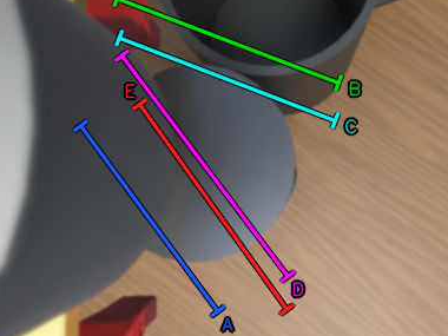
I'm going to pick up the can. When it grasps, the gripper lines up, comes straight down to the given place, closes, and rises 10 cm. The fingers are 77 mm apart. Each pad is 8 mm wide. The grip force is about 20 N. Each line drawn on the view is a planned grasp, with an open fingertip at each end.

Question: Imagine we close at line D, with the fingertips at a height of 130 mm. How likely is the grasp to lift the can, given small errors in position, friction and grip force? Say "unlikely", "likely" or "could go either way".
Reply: likely
